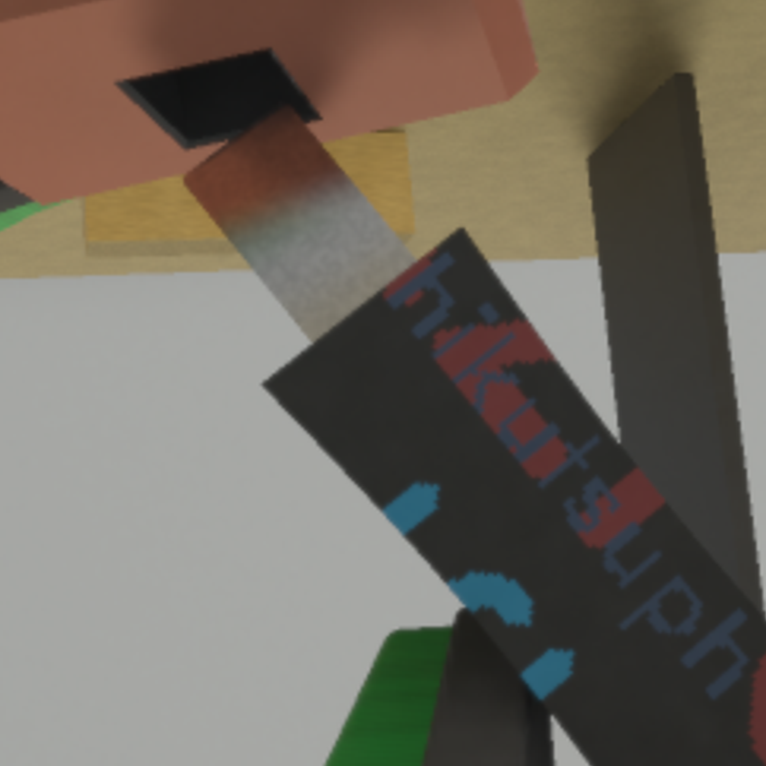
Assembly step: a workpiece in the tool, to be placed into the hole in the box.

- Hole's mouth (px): (225, 102)
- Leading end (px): (255, 162)
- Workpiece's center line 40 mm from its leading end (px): (645, 642)
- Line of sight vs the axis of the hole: 69°
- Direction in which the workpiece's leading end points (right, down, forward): [-0.64, -0.76, 0.11]
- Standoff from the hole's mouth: 3.3 mm
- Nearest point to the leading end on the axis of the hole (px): (234, 150)
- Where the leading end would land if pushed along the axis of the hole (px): (246, 115)
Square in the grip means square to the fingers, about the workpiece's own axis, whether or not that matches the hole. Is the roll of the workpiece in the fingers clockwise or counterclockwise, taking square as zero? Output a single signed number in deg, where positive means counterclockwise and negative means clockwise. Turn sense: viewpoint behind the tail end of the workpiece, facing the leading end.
-1
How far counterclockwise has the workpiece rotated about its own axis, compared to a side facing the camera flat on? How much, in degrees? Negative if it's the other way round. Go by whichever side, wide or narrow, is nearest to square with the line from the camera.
1
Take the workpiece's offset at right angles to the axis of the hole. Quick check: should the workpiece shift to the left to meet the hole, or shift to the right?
It should shift to the left.
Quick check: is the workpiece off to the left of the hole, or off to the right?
It's off to the right.
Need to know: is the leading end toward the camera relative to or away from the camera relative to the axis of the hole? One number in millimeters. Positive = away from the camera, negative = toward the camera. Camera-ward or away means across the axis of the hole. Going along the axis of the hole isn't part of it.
3.0
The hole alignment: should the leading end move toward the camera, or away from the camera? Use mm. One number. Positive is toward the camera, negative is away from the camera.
3.0
